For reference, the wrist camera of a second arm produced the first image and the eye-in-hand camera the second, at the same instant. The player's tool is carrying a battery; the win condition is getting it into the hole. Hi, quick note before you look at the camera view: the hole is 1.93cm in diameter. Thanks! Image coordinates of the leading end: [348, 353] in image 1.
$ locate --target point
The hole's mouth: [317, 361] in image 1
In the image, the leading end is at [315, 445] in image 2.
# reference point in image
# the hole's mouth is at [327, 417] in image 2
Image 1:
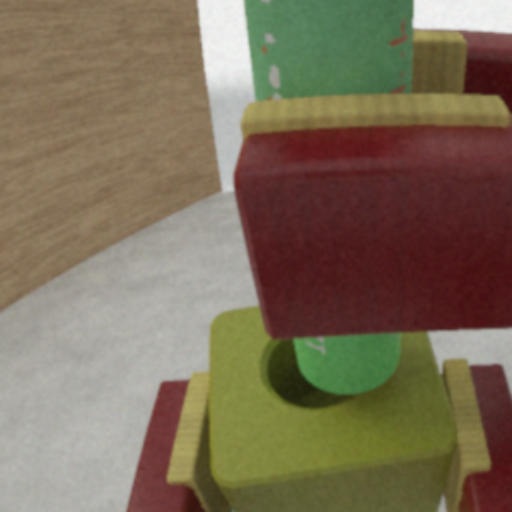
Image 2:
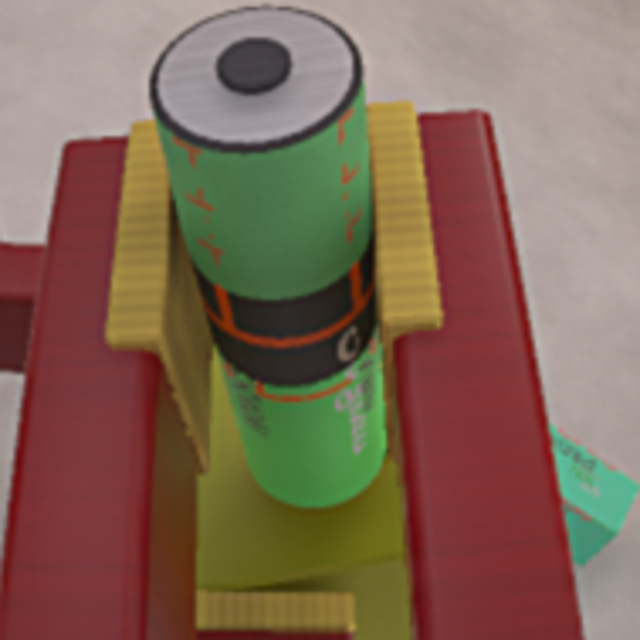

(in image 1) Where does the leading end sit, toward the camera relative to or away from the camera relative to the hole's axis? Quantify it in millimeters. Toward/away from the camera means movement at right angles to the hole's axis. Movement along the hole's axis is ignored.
2 mm toward
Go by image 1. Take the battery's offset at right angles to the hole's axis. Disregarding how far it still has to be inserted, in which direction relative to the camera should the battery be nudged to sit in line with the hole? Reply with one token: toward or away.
away
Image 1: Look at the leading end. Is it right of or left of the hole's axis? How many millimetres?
6 mm right
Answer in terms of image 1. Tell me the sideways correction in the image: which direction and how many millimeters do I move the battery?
Left, 6 mm
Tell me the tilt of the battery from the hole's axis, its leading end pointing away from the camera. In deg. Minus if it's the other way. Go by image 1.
-1
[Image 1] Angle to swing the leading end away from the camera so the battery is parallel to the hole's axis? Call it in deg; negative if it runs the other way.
1
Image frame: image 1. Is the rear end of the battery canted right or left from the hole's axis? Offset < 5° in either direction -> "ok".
ok
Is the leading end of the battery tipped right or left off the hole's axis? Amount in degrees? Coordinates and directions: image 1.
1° right
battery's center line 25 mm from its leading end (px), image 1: [341, 244]
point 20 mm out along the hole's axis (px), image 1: [307, 283]
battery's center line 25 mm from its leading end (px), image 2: [297, 339]
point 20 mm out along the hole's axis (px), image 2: [311, 337]
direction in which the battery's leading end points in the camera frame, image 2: [0.04, 0.69, 0.73]
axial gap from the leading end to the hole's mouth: 4 mm
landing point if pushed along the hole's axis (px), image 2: [318, 457]
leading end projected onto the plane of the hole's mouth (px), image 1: [349, 365]
